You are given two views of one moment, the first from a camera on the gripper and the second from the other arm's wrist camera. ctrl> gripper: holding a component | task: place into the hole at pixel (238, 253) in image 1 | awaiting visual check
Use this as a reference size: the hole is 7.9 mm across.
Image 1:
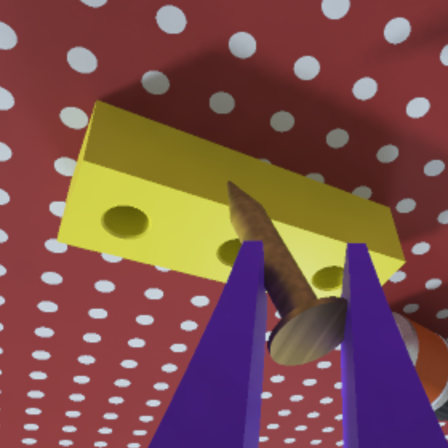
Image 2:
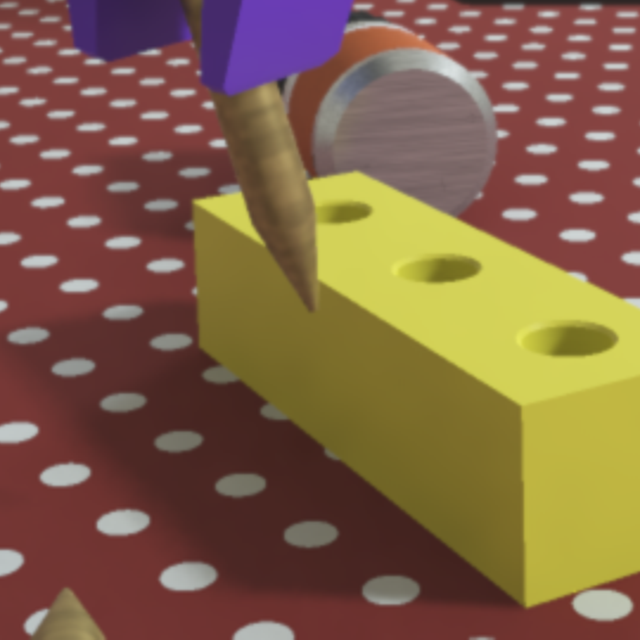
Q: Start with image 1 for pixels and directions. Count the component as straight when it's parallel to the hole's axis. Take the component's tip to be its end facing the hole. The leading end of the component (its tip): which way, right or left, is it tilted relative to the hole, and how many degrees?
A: Left, 18°

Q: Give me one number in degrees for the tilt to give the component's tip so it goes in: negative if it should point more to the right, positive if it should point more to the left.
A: -18°

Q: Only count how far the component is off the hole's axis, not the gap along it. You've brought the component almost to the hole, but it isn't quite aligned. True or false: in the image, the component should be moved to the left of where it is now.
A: False

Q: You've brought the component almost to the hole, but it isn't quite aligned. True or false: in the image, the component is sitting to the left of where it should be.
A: True

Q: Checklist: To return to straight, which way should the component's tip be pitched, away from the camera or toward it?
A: The tip should be pitched 3° toward the camera.

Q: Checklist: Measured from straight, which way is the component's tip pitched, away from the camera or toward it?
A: The tip is pitched 3° away from the camera.

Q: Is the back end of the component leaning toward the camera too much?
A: Yes

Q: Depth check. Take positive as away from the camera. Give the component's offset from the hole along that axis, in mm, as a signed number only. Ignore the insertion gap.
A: -21
